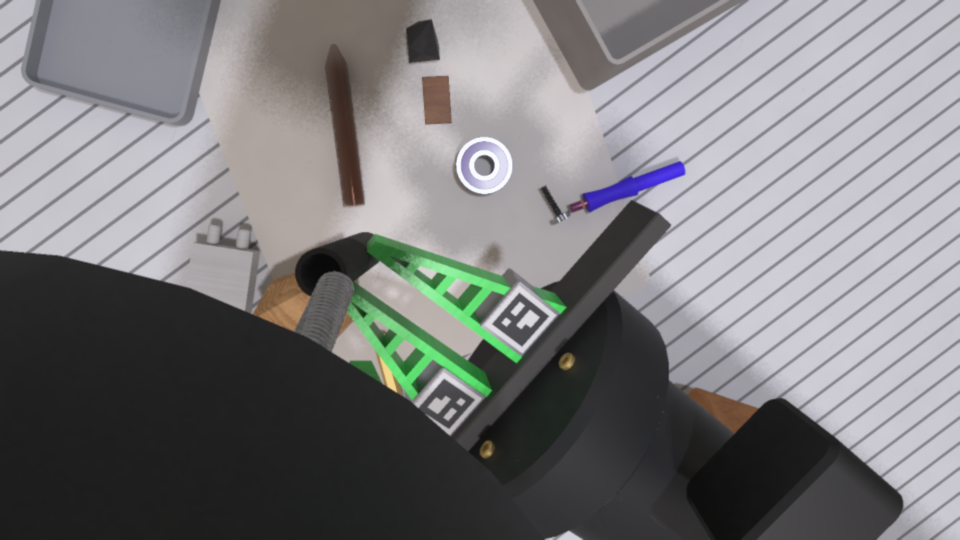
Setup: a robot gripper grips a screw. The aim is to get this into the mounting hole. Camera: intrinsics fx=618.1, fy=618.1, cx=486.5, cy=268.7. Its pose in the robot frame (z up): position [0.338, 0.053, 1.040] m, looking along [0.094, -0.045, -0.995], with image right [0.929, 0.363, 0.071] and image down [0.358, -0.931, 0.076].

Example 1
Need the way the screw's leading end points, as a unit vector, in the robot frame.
[-0.09, 0.39, -0.92]
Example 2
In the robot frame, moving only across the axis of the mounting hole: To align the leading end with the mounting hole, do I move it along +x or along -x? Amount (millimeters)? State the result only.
4.5 mm -x
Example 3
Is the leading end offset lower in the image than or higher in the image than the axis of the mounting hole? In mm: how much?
2.6 mm lower
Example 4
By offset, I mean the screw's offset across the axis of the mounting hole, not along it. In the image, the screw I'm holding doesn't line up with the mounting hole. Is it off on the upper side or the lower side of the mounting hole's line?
lower
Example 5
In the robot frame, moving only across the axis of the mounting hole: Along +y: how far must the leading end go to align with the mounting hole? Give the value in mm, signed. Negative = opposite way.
1.0
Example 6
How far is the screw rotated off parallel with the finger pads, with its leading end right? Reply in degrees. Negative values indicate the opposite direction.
1
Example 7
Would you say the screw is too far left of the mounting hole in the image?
No
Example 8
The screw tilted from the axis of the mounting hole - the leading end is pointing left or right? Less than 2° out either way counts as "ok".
ok
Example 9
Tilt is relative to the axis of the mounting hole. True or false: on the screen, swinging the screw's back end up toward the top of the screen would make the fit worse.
False
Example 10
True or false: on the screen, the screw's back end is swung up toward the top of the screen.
False
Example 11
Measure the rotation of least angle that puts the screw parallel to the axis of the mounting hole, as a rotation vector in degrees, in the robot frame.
[-20, -7, -1]
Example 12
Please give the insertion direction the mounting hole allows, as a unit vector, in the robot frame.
[0.02, 0.06, -1.00]
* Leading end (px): (336, 286)
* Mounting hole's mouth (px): (320, 273)
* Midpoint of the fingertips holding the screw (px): (295, 381)
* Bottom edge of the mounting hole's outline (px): (321, 293)
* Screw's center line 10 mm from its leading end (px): (326, 310)
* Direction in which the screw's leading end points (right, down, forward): [-0.01, -0.46, 0.89]
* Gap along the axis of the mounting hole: 2.5 mm
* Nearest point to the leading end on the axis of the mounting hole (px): (318, 275)
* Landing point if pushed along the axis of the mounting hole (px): (338, 285)
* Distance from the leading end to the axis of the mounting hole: 4.6 mm
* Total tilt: 21°
